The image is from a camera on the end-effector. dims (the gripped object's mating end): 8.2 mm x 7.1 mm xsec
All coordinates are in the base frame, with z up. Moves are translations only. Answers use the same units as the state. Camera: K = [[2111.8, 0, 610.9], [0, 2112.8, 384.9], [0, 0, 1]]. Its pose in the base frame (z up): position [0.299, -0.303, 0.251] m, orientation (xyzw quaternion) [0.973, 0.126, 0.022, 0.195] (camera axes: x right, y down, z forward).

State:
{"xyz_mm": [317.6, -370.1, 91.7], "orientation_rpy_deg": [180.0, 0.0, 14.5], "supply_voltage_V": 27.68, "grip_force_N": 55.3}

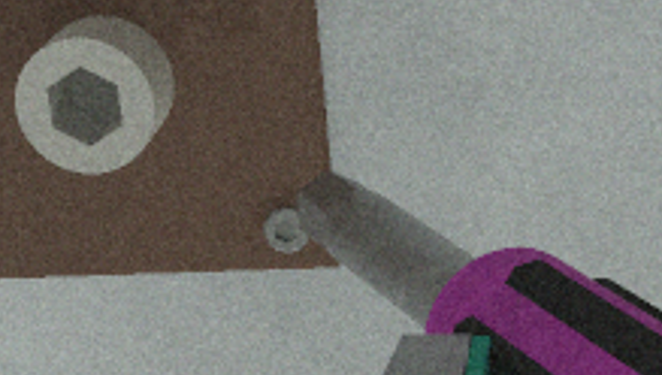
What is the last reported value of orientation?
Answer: [180.0, 0.0, 14.5]
